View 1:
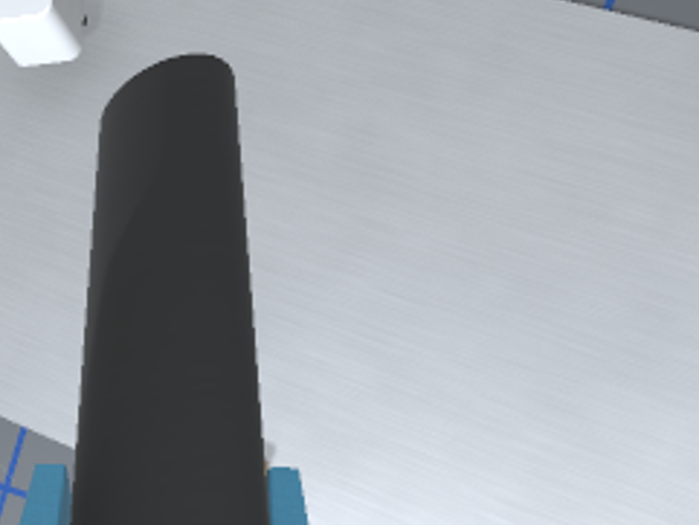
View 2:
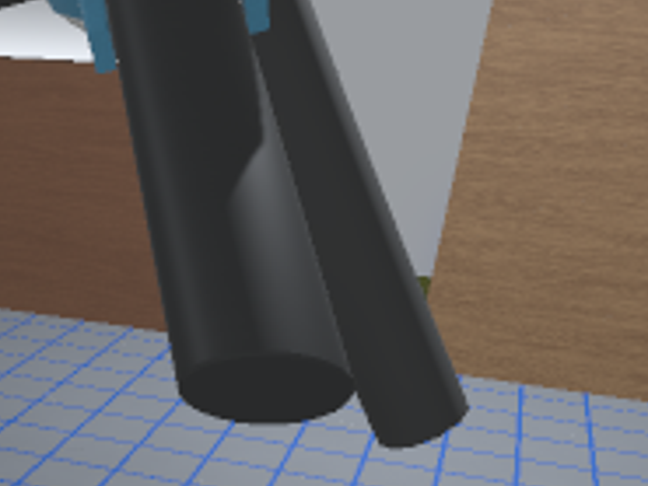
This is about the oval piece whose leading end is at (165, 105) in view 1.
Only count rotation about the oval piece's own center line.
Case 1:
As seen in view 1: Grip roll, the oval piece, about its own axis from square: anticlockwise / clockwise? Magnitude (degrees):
29 degrees anticlockwise
